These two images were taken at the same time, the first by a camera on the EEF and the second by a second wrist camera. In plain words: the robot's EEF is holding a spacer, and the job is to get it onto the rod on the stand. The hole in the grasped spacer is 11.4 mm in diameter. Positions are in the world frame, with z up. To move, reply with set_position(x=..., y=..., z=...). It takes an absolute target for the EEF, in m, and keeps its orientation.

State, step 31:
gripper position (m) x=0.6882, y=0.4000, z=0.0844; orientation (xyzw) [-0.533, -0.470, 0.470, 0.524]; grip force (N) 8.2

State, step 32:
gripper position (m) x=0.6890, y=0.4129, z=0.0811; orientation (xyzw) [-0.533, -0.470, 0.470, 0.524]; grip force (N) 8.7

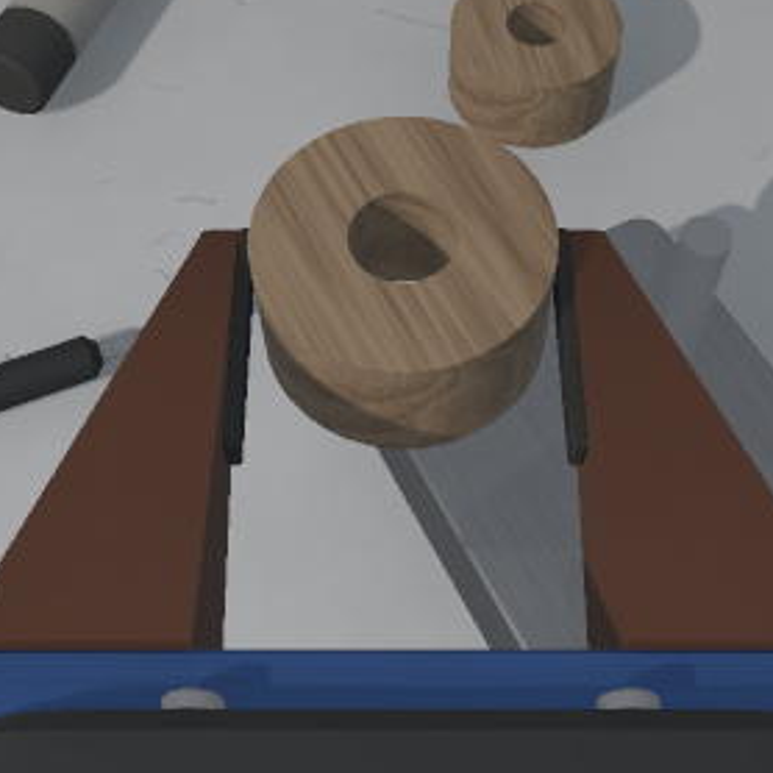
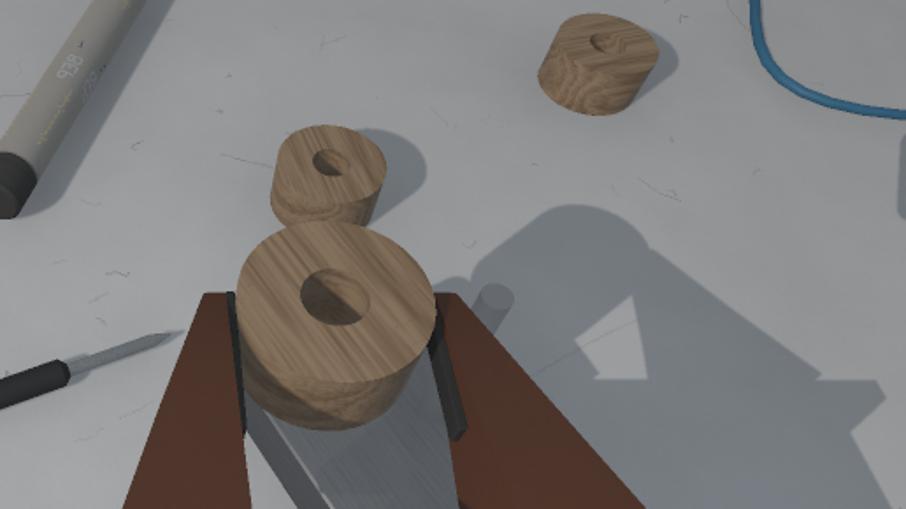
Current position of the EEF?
x=0.6890, y=0.4129, z=0.0811
